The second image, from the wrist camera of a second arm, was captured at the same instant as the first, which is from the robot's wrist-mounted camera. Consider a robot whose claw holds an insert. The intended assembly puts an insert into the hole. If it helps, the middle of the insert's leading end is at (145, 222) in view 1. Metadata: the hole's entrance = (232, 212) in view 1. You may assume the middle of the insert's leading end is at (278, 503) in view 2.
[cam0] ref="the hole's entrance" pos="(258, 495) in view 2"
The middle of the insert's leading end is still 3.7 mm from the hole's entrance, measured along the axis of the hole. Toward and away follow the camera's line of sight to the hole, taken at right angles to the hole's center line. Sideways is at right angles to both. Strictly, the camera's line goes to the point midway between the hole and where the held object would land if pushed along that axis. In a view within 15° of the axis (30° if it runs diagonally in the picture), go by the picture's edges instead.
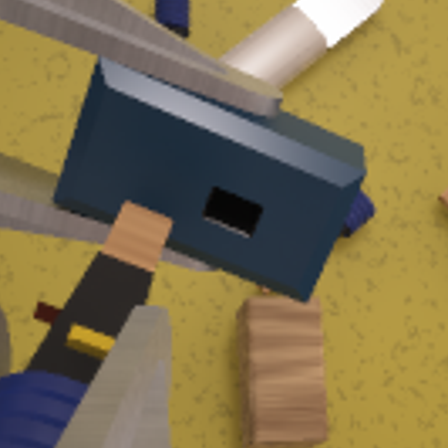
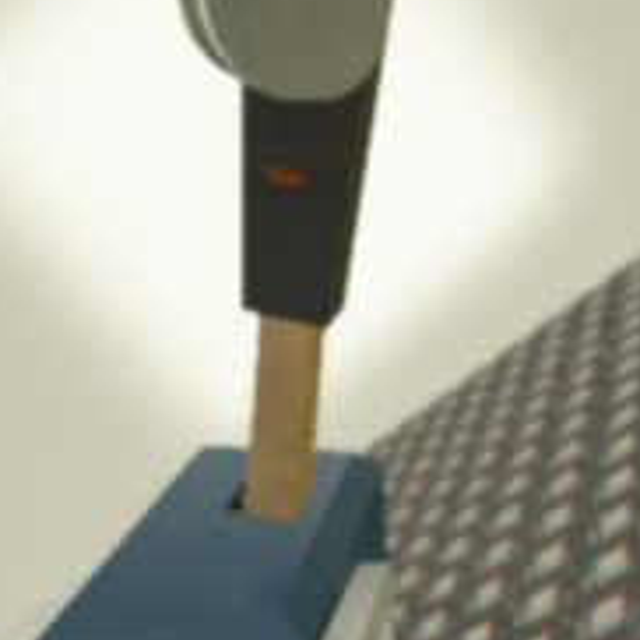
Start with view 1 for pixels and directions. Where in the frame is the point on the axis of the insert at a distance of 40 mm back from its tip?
(60, 419)
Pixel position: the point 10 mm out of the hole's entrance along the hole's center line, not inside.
(225, 236)
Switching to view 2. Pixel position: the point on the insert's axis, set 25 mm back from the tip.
(306, 169)
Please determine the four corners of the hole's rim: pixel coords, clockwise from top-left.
(246, 480), (289, 482), (272, 511), (226, 509)
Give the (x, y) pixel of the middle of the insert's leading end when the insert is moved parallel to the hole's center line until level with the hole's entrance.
(282, 545)
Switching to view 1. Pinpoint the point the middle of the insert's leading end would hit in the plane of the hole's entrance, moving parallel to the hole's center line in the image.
(150, 213)
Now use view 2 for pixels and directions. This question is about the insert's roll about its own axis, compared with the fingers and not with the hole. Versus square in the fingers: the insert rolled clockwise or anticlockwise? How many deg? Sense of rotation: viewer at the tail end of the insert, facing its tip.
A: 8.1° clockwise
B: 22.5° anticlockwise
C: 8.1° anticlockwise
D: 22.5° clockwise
D
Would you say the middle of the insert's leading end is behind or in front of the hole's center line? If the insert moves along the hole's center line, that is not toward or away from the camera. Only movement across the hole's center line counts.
in front
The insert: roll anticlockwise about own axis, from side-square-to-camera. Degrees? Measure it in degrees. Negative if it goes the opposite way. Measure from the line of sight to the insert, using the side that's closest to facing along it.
-11.8
